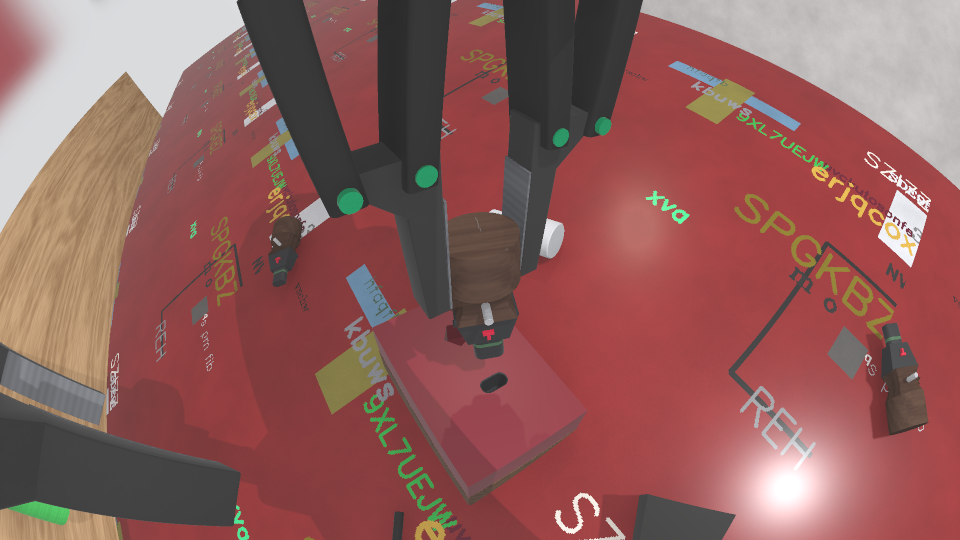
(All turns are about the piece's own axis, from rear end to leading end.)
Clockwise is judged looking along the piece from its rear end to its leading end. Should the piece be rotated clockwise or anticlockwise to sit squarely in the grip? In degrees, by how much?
Anticlockwise, 24 degrees
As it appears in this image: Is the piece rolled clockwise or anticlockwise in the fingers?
Clockwise
